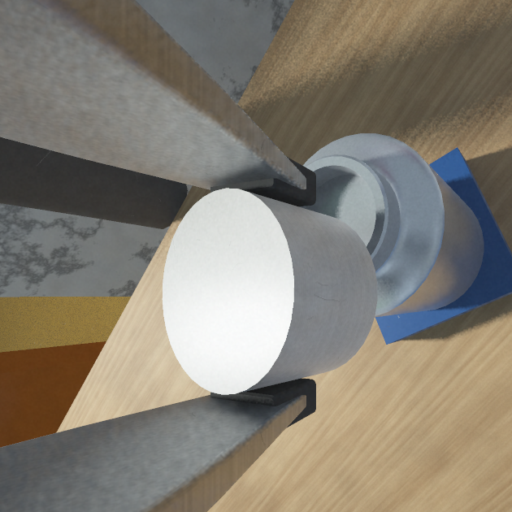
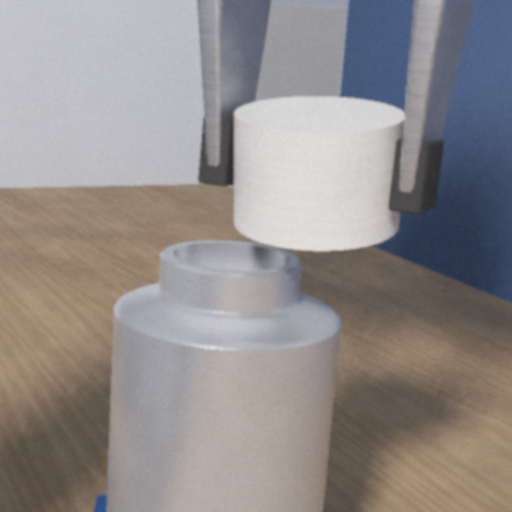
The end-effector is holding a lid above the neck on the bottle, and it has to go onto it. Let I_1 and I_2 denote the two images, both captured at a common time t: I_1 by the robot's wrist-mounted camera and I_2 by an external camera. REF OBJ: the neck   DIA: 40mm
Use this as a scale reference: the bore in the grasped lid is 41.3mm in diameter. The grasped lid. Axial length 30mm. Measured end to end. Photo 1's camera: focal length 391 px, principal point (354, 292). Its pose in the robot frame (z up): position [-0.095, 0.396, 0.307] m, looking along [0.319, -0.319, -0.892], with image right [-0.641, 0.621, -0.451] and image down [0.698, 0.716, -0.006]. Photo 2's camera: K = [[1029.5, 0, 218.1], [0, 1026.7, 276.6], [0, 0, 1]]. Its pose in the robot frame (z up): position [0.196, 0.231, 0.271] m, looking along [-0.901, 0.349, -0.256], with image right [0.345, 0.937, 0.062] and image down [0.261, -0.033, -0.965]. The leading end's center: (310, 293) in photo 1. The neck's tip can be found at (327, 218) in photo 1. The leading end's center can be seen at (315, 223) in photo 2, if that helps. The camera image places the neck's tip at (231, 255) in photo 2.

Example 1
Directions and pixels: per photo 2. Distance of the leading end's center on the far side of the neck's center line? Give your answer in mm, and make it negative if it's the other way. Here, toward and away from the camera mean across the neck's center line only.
-6.5
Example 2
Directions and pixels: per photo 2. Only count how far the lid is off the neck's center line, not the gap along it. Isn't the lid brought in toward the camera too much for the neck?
Yes
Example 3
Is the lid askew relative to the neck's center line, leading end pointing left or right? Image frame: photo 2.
Right
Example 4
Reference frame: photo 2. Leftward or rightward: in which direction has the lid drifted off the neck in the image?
Rightward
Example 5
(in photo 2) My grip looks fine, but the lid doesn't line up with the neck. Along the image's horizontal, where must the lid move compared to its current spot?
To the left of it.
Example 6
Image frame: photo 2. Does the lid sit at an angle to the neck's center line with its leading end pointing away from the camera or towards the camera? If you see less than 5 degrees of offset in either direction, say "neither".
Away
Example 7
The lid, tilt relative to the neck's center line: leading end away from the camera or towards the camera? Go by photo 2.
Away
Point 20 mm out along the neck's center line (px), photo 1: (289, 205)
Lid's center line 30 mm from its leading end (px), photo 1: (220, 291)
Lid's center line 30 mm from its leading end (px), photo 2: (319, 114)
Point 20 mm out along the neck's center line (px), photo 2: (235, 186)
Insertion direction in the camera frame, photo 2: [-0.06, 0.96, 0.26]
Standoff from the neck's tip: 12.4 mm
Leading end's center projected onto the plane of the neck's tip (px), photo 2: (312, 267)
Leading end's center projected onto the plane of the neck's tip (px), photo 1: (332, 293)
